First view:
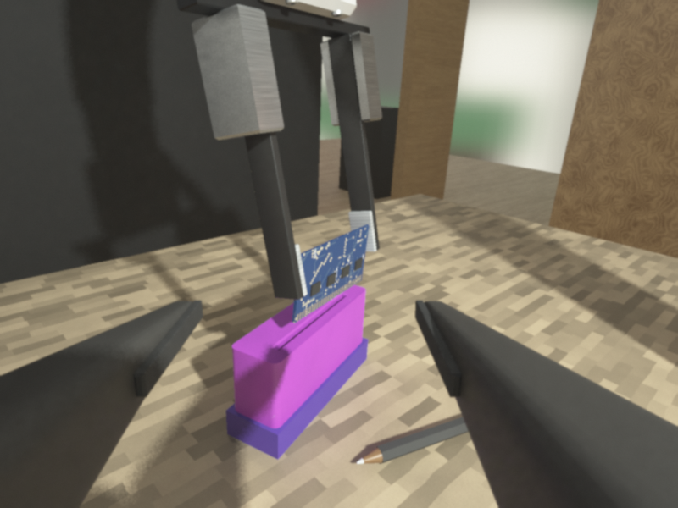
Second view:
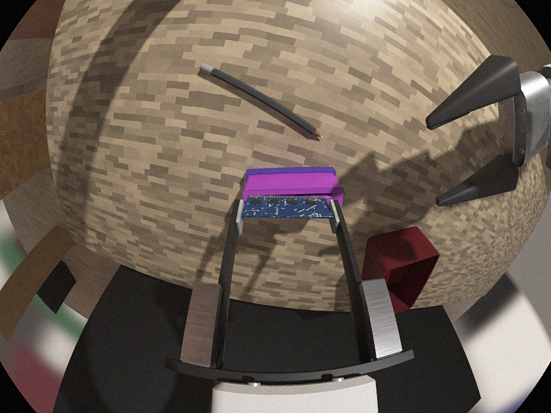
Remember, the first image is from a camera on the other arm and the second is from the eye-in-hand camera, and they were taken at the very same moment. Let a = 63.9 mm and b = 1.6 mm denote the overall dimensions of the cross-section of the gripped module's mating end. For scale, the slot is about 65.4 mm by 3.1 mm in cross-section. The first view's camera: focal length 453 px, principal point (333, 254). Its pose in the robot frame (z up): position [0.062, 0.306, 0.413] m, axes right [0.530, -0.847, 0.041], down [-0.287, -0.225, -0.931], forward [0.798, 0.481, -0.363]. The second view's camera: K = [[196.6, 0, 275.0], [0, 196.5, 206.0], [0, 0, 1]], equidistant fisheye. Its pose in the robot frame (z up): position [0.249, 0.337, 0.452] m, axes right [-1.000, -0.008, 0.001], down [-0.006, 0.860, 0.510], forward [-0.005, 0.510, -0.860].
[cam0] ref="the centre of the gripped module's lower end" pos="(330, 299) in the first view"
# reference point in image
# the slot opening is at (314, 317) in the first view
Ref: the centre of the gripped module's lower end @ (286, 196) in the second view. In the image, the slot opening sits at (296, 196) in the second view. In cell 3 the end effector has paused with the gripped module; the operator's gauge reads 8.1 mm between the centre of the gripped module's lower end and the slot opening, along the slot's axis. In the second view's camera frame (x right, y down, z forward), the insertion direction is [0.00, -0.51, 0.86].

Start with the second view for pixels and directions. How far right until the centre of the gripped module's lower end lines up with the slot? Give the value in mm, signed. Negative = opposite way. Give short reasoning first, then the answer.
Leading end at (286, 196), slot at (296, 196)
Gap along the axis ≈ 8.1 mm
Pushed straight in, it lands at (286, 192)
Its miss has a component of 9.1 px left
Scale that way ≈ 1.15 px/mm
Offset = 9.1 / 1.15 = 7.9 mm
Final answer: 7.9
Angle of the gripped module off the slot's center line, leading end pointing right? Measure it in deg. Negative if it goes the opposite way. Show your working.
Leading end at (286, 196)
30 mm back along its center line: (287, 214)
If it were straight, that would be at (288, 216)
The difference has a component of 1.1 px left
At about 1.45 px/mm, that's 1.1 / 1.45 = 0.8 mm
Its tail end leans asin(0.8 / 30) = 2° that way, so its leading end points right
Final answer: 2
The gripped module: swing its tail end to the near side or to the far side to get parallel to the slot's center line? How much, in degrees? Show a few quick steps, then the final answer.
If it were straight, the gripped module would be seen about 28° from end-on
It's seen about 25° from end-on
Its tail end leans 28 - 25 = 3° to the near side, so its leading end points to the far side
Final answer: far side, 3°
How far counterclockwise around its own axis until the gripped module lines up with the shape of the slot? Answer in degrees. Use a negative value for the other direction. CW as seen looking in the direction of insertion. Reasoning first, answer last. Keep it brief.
Across its leading end, its midline runs from (249, 196) to (323, 197)
Matched to the slot, that would run from (249, 197) to (323, 195)
So it's rolled about 2° clockwise
Final answer: 2
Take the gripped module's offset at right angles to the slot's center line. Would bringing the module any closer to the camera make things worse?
Yes
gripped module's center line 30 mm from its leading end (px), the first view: (337, 243)
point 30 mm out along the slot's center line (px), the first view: (315, 262)
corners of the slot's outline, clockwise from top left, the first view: (272, 347), (342, 293), (347, 294), (278, 349)
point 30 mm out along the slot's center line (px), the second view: (299, 215)
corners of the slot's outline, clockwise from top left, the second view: (258, 196), (332, 193), (332, 196), (258, 199)
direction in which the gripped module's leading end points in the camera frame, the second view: [0.03, -0.46, 0.89]
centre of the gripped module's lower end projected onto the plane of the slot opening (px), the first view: (330, 313)
